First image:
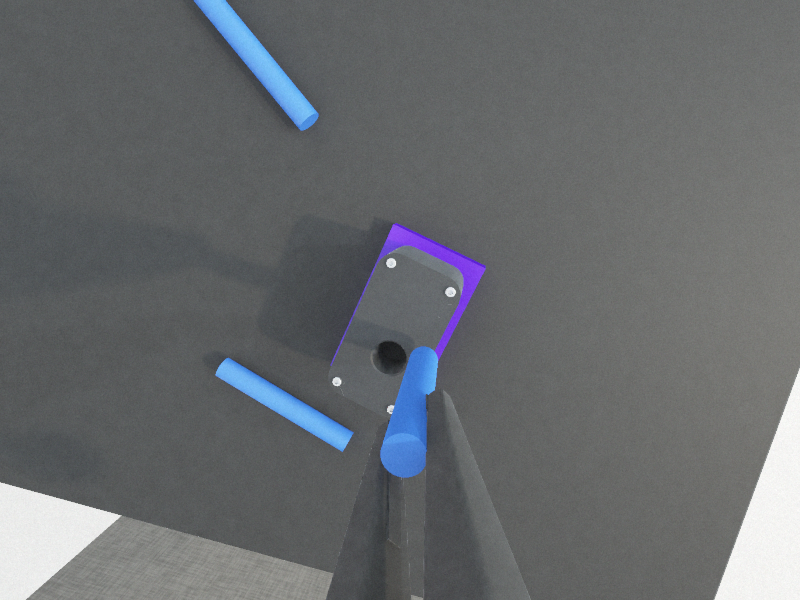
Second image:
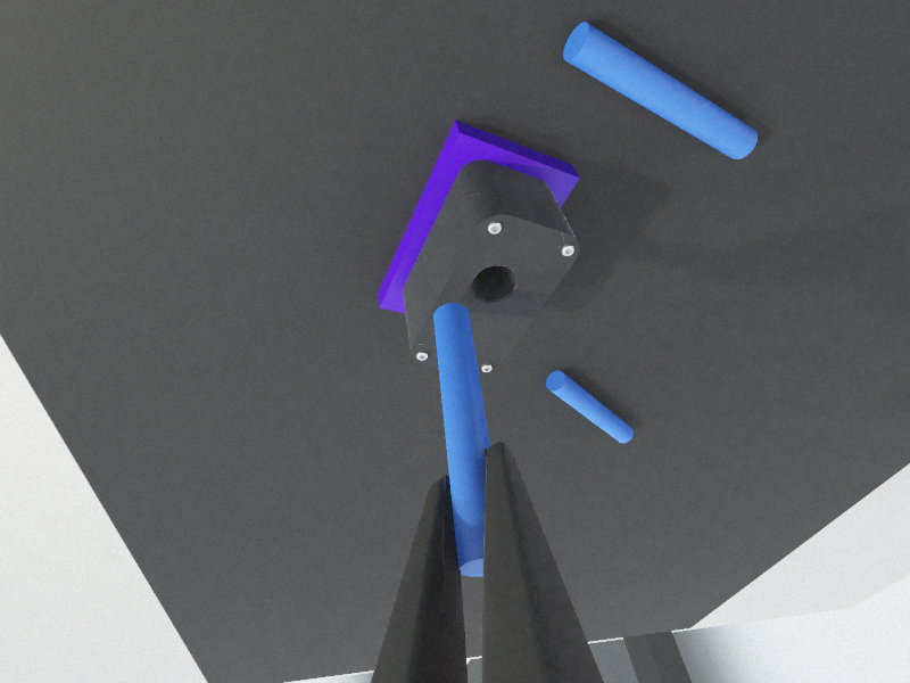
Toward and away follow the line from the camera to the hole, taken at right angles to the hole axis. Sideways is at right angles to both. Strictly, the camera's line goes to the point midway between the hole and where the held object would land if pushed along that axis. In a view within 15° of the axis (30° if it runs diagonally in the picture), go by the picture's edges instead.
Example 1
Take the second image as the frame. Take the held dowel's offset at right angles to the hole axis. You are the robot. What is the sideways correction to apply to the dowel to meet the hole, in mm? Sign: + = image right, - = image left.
+17 mm
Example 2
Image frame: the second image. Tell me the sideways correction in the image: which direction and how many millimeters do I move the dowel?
Right, 17 mm
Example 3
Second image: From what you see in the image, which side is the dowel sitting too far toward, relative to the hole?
The left
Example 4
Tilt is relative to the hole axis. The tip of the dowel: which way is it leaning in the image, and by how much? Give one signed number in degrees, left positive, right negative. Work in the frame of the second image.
-4°
